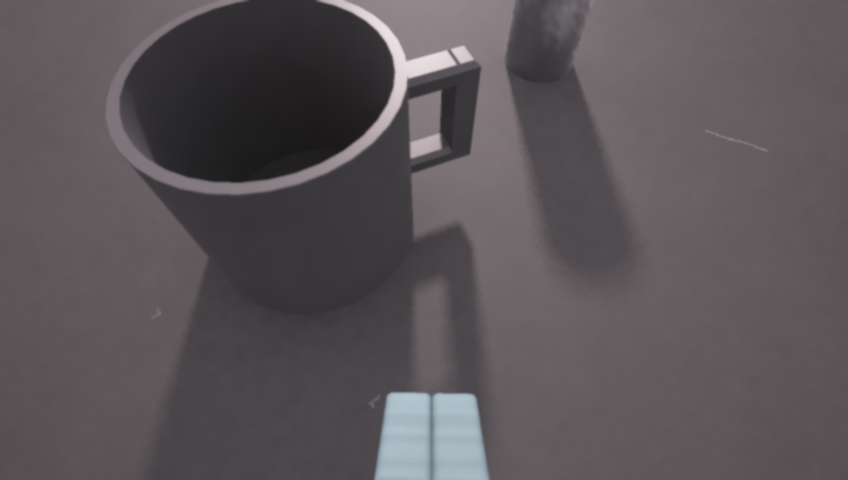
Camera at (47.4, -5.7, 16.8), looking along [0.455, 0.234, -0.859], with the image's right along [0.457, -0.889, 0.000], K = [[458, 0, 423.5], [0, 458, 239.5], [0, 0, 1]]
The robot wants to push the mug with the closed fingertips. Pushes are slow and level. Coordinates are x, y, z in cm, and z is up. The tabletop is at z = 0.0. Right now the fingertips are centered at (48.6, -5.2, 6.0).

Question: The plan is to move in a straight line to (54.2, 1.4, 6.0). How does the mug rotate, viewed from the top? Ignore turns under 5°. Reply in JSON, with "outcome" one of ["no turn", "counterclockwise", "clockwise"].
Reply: {"outcome": "no turn"}
